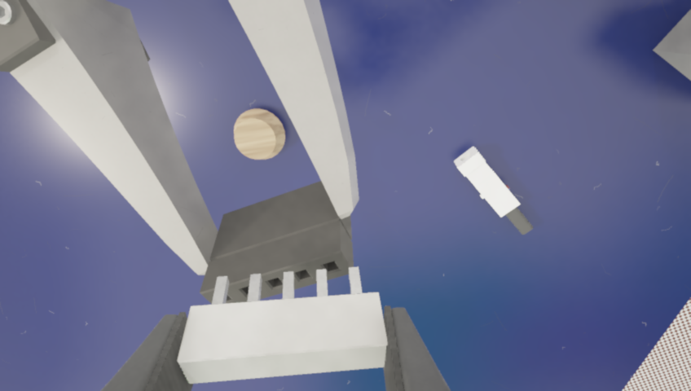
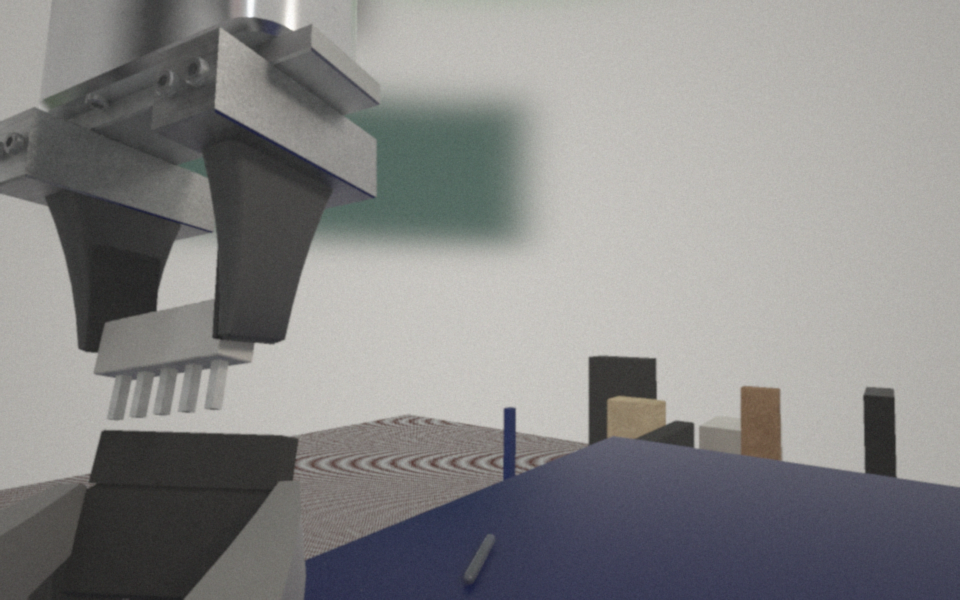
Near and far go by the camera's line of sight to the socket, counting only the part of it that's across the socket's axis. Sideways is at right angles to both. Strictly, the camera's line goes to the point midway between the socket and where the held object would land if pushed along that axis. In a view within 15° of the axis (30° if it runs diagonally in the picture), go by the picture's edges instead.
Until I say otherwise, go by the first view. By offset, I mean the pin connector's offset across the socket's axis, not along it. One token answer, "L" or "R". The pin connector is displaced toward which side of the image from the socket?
R
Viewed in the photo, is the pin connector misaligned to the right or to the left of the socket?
Right
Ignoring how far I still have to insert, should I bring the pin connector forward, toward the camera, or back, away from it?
I should bring it back.
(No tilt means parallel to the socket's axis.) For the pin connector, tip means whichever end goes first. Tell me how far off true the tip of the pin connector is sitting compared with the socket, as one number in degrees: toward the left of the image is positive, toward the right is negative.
3°
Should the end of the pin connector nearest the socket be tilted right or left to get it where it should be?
right
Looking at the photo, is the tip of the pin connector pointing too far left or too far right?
It's pointing too far left.
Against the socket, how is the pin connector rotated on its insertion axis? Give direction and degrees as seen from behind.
Clockwise 21°
